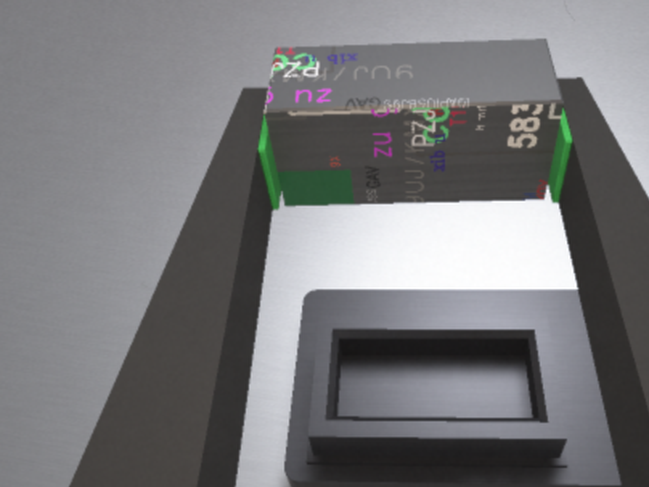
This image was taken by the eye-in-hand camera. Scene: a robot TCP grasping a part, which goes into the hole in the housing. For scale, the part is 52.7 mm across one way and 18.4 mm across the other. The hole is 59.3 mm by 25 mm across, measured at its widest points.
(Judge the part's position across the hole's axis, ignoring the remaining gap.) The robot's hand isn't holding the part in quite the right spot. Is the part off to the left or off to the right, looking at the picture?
It's off to the left.
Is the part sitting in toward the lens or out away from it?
out
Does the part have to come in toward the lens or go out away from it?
in
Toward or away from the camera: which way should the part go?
Toward the camera
